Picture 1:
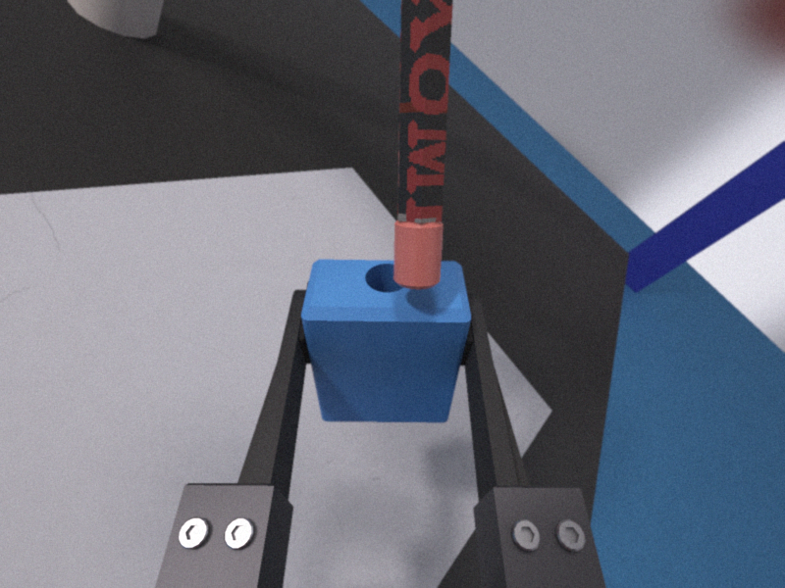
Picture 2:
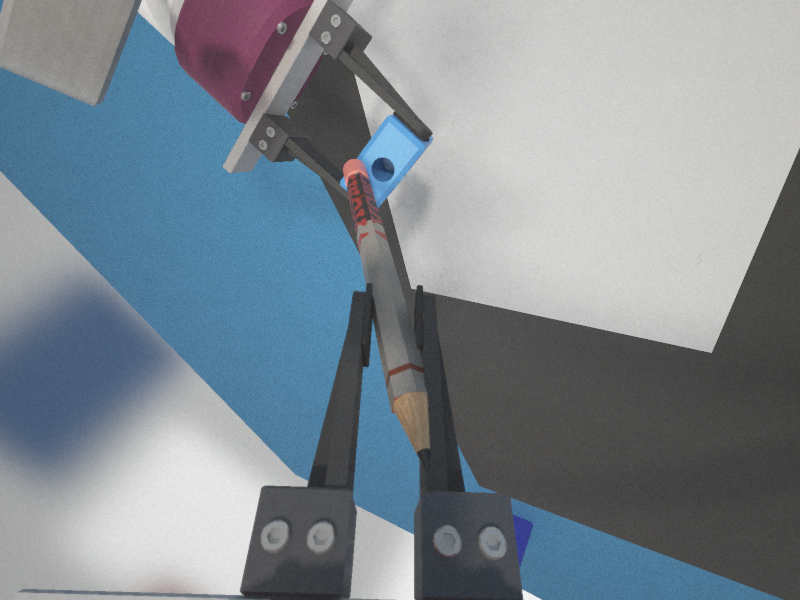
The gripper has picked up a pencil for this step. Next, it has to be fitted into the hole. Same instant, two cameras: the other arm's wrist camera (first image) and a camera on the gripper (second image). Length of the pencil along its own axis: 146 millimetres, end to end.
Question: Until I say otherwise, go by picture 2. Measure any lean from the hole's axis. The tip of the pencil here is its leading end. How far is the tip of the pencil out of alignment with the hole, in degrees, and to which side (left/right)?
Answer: 19 degrees, left

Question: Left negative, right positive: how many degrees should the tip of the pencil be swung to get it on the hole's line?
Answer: 19°

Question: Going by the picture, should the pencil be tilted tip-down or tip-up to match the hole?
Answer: tip-down

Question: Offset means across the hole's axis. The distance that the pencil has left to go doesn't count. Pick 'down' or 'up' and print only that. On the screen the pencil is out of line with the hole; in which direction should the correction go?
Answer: down

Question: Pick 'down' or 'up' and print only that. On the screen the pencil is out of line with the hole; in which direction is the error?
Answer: up
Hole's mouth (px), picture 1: (387, 277)
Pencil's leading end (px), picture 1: (416, 283)
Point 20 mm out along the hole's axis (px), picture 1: (387, 210)
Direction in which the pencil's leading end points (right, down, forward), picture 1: [-0.01, 0.94, 0.33]
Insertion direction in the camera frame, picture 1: [-0.02, 0.72, 0.69]
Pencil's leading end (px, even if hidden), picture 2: (354, 169)
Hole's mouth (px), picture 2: (382, 169)
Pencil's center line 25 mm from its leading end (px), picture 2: (360, 193)
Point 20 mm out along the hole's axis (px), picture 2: (374, 176)
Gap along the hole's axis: 7 mm
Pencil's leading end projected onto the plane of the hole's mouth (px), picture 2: (358, 166)
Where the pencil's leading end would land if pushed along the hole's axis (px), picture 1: (414, 305)

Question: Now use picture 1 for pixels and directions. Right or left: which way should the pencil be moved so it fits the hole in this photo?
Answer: left

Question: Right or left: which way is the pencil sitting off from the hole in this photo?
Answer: right
